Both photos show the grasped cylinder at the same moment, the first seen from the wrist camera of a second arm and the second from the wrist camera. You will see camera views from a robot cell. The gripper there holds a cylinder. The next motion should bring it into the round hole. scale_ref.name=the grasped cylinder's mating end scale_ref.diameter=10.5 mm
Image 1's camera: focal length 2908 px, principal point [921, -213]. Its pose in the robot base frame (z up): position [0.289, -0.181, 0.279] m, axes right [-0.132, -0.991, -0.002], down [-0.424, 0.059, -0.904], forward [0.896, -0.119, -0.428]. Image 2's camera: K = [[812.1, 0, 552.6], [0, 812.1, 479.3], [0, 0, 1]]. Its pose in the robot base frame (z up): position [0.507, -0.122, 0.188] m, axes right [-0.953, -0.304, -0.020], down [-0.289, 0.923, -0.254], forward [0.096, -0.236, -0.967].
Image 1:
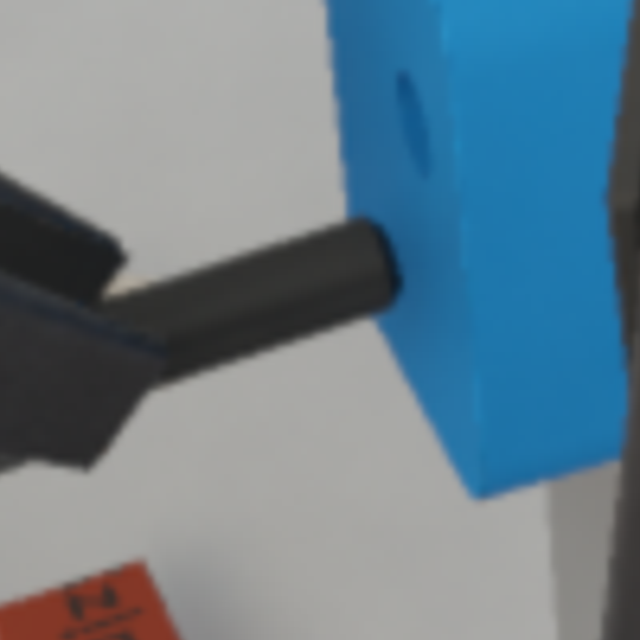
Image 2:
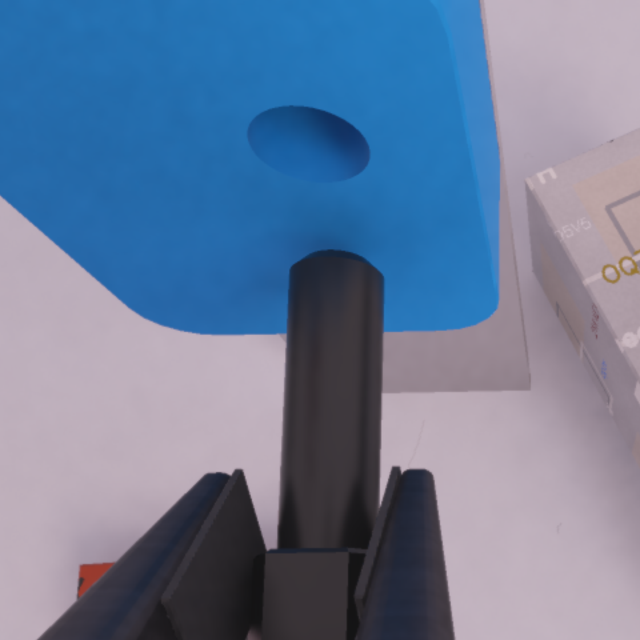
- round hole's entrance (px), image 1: [413, 124]
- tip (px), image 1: [391, 257]
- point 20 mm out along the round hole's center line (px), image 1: [217, 172]
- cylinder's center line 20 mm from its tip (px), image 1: [201, 320]
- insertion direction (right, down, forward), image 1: [0.90, -0.19, 0.40]
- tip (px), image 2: [338, 264]
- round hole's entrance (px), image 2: [310, 146]
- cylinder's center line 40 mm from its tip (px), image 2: [326, 620]
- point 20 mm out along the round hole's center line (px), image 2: [295, 340]
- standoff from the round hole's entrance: 3.2 mm
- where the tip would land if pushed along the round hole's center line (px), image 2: [339, 239]
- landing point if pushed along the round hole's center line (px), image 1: [421, 249]
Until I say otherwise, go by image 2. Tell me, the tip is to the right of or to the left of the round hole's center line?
right
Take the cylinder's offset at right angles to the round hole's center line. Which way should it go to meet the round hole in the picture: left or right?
Left
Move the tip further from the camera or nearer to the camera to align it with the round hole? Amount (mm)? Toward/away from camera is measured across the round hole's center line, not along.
nearer, 15.9 mm
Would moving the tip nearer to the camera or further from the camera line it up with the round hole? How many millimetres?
nearer, 15.9 mm
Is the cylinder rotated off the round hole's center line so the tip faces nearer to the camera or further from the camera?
nearer
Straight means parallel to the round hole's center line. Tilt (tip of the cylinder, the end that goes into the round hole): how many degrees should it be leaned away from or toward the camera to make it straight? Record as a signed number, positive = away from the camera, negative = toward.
4.3°
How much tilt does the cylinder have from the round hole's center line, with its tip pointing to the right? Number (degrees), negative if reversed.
-1.4
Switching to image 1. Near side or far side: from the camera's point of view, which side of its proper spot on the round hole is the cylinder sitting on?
Far side
